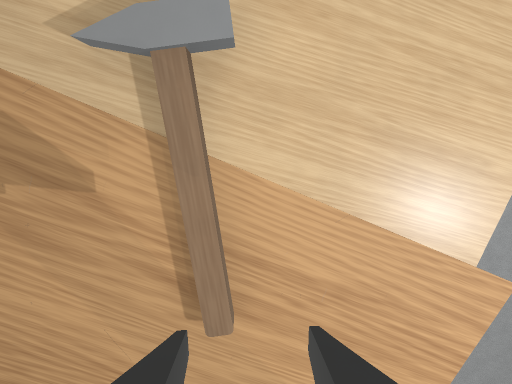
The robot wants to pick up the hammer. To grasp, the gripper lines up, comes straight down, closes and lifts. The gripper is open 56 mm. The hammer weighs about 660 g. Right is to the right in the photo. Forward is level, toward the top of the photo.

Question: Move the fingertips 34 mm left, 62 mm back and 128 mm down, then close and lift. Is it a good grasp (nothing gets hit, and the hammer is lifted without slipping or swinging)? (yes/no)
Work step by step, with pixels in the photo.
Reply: Open fingertips: (180, 300) and (241, 299)
Their height above the table: 10 mm
Way in: clear.
The fingers overlap it by 11 mm from their tips.
Width at the pads: 27 mm
Once gripped, the pads press on it about 5° from head-on.
Weight: about 660 g
Center of mass: (175, 54), 213 mm horizontally from the middle of where it's gripped
That's more twist than the pads can resist.
Answer: no

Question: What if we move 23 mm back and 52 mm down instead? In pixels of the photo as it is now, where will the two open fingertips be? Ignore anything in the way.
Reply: (205, 314) and (290, 311)
